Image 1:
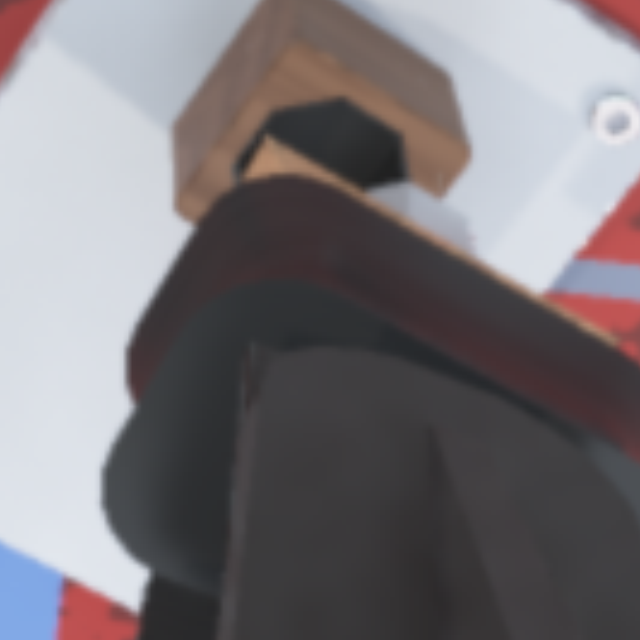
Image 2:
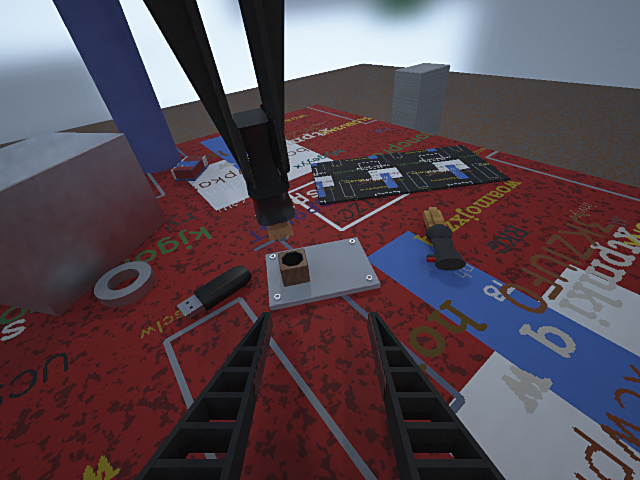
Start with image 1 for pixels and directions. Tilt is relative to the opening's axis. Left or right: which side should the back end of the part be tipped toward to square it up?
Right
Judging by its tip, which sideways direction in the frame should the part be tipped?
Left
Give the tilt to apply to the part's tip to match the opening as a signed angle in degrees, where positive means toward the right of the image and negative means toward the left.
-3.0°
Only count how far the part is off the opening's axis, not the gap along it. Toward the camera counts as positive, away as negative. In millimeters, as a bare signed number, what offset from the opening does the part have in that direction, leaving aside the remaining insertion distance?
1.9
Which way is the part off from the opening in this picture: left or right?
right
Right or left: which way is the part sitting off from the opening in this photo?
right
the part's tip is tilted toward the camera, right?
no
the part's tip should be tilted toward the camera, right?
yes
